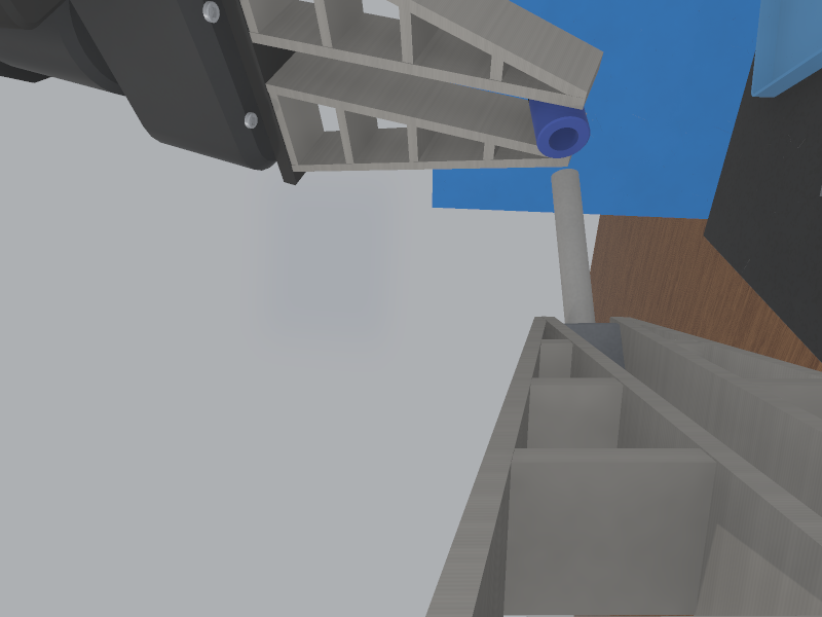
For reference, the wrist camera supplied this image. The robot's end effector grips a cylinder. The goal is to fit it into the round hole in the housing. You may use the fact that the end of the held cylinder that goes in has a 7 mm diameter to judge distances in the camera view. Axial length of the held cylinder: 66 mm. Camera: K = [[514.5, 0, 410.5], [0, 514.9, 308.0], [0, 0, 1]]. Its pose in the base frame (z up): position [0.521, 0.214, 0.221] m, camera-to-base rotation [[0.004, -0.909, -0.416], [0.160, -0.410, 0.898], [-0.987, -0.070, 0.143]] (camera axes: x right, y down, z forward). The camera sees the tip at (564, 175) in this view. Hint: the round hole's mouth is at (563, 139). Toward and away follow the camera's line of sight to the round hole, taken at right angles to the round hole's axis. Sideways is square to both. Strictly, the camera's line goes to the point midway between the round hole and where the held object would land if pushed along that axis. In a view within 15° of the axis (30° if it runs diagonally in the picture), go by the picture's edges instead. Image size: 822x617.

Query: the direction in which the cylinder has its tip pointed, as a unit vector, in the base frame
[0.77, 0.63, 0.12]
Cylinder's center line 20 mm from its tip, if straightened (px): (577, 235)
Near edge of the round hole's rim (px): (561, 128)
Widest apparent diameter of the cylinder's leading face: 28 px
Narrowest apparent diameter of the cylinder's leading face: 13 px
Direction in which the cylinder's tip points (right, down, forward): [-0.01, -0.96, 0.27]
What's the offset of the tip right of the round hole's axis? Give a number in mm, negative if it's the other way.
-1.6
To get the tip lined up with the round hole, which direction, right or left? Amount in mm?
1.6 mm right
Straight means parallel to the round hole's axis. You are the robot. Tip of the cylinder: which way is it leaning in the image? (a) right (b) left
a
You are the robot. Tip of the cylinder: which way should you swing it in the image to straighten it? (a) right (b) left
b
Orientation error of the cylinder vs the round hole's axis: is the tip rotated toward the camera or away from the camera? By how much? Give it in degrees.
15 deg toward
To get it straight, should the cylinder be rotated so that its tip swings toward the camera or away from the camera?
Away from the camera
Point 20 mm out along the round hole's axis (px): (577, 198)
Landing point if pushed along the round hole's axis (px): (563, 167)
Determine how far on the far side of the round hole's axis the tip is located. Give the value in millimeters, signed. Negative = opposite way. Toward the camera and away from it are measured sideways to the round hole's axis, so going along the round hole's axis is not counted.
9.6
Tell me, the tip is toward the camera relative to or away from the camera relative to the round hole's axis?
Away
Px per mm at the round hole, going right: 4.3
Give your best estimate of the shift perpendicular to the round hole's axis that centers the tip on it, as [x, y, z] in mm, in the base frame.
[7.8, -5.6, 1.4]
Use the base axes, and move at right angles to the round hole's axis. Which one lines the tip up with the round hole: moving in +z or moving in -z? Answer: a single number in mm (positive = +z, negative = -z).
1.4
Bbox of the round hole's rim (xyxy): [548, 127, 578, 150]
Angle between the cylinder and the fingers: 63 deg
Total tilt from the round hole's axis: 16 deg
